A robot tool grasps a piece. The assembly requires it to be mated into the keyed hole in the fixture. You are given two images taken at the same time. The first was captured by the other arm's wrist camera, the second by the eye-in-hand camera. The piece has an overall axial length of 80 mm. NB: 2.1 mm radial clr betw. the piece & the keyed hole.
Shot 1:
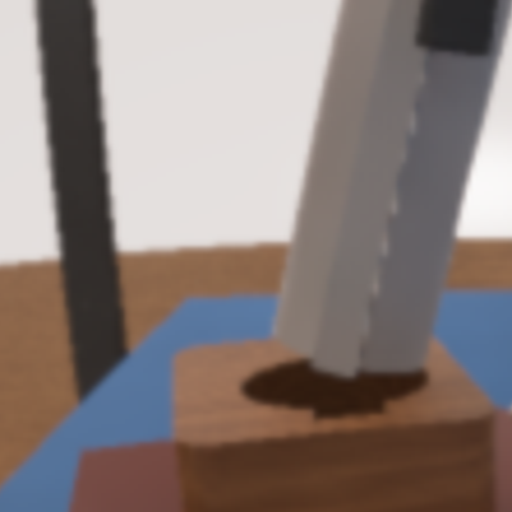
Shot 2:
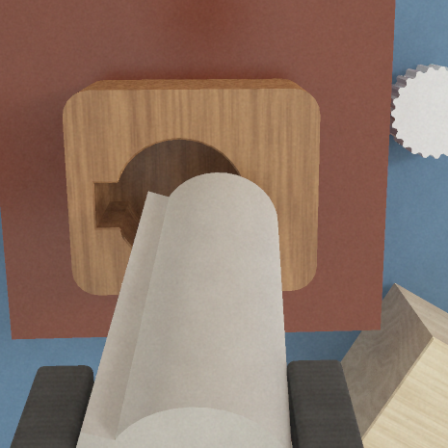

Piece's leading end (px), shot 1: [349, 345]
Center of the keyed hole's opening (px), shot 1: [334, 380]
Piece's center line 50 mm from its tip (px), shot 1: [405, 93]
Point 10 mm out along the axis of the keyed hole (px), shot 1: [331, 328]
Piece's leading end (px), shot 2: [219, 224]
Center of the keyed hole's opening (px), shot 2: [180, 204]
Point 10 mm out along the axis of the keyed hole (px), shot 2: [178, 215]
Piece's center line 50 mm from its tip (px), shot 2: [208, 352]
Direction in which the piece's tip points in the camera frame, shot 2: [0.01, -0.46, 0.89]
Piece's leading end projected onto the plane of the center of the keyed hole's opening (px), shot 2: [219, 220]
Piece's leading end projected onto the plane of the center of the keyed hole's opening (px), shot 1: [350, 363]

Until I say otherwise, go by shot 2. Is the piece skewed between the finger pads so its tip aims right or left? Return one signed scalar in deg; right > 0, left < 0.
3

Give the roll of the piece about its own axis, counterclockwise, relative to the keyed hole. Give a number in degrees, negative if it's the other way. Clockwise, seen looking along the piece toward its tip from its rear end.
-17

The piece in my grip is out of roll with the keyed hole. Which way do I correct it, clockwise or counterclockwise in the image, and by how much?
Counterclockwise, by 17°.

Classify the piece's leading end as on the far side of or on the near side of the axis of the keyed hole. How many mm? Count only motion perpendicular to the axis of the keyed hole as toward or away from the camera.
Far side, 4 mm

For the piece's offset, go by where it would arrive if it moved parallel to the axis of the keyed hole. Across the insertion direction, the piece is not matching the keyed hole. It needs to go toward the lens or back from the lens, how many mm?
Toward the lens, 4 mm.

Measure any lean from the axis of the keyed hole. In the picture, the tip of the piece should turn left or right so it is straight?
left

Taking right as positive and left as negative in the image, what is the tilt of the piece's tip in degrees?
3°

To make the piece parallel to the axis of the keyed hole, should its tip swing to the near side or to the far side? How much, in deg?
Far side, 14 deg

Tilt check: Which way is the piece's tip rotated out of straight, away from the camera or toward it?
The tip is rotated 14° toward the camera.

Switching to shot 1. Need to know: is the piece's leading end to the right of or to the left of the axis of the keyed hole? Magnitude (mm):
Right, 3 mm

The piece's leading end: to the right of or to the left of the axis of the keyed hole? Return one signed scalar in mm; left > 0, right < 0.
-3

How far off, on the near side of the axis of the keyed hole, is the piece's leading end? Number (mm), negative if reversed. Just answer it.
-11

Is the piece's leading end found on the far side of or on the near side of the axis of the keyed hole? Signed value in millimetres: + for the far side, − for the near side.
11
